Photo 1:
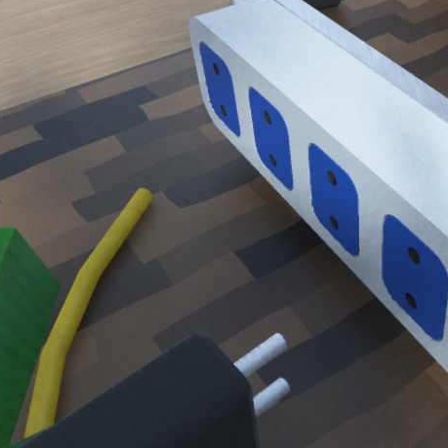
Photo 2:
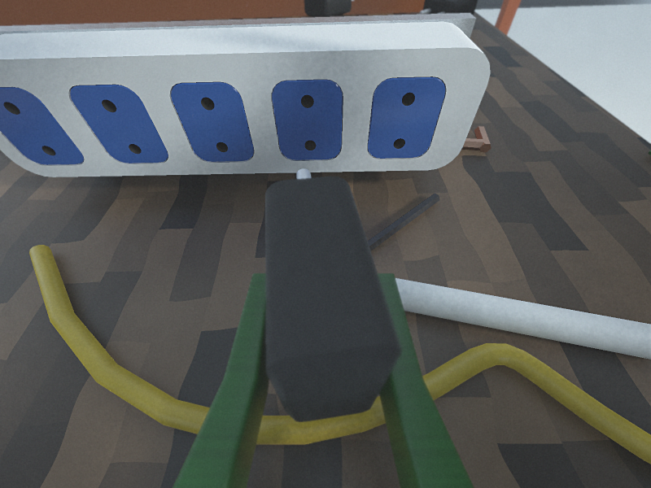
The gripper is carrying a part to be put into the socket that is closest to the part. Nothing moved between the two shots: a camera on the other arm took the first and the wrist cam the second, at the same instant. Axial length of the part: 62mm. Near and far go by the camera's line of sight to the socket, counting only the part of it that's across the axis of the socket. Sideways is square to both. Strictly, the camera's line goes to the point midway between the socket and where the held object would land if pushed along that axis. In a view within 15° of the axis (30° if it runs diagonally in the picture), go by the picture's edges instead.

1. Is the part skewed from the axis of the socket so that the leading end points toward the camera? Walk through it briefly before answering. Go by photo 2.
If it were straight, the part would be seen about 42° from end-on
It's seen about 40° from end-on
Its tail end leans 42 - 40 = 2° toward the camera, so its leading end points away from the camera
Answer: No

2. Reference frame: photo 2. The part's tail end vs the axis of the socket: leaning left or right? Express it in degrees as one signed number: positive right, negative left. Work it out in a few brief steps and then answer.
Leading end at (304, 197)
50 mm back along its center line: (326, 340)
If it were straight, that would be at (296, 345)
The difference has a component of 29.5 px right
At about 4.43 px/mm, that's 29.5 / 4.43 = 6.7 mm
Its tail end leans asin(6.7 / 50) = 8° that way, so its leading end points left
Answer: 8

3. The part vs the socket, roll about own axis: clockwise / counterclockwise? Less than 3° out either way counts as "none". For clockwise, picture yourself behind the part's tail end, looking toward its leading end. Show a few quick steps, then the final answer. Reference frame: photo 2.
Across its leading end, its midline runs from (298, 198) to (311, 197)
Matched to the socket, that would run from (298, 198) to (311, 196)
So it's rolled about 1° clockwise
Answer: none

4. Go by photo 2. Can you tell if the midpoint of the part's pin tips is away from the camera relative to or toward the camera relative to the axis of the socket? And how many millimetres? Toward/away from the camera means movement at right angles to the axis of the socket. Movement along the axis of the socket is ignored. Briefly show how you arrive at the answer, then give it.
Photo 2: leading end at (304, 197), socket at (308, 124)
Photo 1: leading end at (284, 362), socket at (412, 279)
Let g be the gap along the axis, d the offset away from photo 2's camera, and s the offset to the right in photo 2
s ≈ 0.2 mm
In photo 2 it looks 22.5 mm out along the axis: 0.47 g + 0.88 d = 22.5
In photo 1 it looks 38.3 mm out along the axis: 0.9 g + 0.39 d - 0.19 s = 38.3
Solving: g = 41.0 mm, d = 3.7 mm
Answer: Away, 3.7 mm
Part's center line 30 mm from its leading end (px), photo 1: (179, 441)
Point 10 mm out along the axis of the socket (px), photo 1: (383, 296)
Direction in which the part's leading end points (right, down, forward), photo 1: [0.72, -0.42, 0.55]
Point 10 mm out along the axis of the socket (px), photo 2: (308, 137)
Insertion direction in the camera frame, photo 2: [0.00, -0.78, 0.62]
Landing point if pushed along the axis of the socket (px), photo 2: (308, 132)
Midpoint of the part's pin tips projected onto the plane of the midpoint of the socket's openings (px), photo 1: (411, 286)
